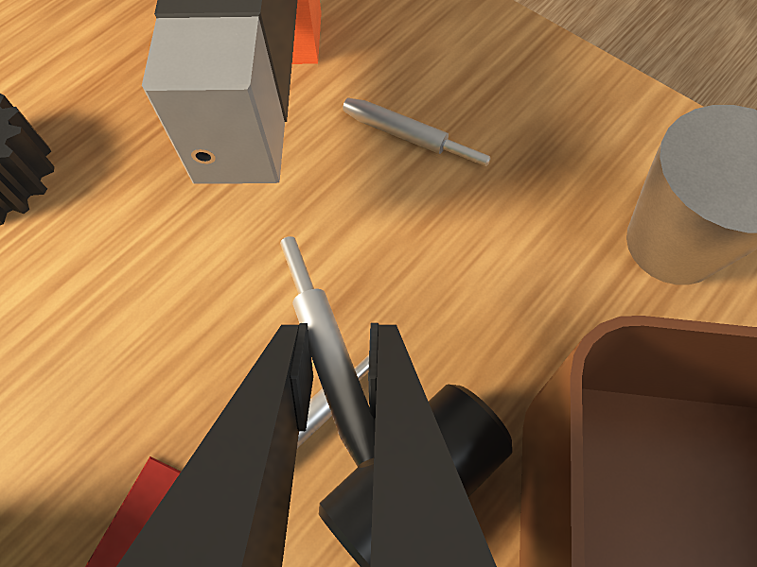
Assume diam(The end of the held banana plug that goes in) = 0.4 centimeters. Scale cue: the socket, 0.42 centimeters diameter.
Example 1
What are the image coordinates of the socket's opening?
(203, 156)
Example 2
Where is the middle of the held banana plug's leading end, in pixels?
(287, 239)
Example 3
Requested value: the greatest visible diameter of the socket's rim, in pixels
16
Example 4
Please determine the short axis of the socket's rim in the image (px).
9
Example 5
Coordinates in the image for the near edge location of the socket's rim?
(203, 152)
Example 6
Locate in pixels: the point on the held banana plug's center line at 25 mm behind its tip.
(318, 323)
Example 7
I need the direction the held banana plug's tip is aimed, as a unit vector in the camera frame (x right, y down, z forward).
[-0.36, -0.81, 0.46]
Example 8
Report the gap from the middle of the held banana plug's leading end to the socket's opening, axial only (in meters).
0.0277
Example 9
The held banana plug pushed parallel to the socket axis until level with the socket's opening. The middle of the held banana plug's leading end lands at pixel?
(294, 150)
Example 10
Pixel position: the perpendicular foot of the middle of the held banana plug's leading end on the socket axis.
(189, 245)
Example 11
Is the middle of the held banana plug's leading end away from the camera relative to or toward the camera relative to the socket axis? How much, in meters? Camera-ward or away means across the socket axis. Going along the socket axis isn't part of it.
0.0095 m toward
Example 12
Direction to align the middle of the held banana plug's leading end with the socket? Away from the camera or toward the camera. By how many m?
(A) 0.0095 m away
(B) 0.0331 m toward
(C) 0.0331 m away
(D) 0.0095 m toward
A
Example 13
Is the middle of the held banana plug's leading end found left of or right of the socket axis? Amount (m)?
0.0238 m right
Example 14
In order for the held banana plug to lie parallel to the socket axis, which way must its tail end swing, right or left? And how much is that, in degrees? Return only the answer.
19° left
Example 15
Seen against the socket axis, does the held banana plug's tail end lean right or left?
right
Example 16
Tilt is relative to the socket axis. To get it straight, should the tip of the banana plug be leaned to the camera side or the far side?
Lean it 10° to the camera side.
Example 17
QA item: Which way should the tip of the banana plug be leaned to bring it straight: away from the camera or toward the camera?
The tip should be leaned 10° toward the camera.
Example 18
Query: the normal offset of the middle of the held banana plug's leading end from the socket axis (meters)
0.0256
